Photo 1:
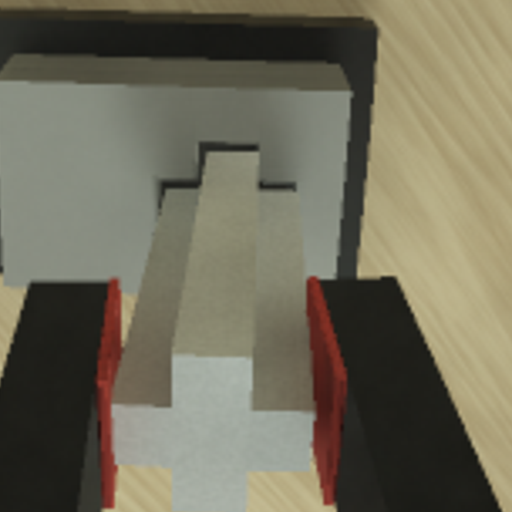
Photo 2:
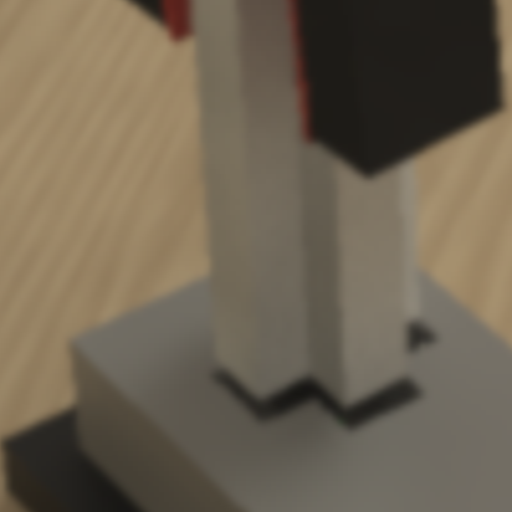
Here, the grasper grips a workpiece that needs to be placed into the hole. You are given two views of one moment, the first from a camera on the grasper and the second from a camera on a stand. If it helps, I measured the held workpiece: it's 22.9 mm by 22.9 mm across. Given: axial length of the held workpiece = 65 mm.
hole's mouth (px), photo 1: [224, 208]
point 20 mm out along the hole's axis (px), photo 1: [224, 261]
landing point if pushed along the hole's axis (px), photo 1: [231, 208]

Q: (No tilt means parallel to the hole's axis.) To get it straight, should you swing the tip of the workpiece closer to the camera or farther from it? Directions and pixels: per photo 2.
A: closer
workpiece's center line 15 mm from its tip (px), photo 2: [313, 241]
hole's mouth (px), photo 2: [325, 356]
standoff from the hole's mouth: 2 mm
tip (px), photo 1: [232, 213]
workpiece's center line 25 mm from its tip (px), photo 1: [226, 279]
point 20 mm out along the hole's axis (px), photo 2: [319, 222]
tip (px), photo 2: [317, 337]
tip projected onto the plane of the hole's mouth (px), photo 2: [318, 350]

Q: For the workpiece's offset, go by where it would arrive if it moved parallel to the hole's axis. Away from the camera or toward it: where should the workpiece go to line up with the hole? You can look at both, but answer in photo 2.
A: Toward it

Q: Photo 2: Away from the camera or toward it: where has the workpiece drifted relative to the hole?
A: Away from it

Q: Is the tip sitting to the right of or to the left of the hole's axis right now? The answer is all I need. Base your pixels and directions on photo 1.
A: right

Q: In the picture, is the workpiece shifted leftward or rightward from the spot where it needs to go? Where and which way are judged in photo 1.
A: It's shifted rightward.
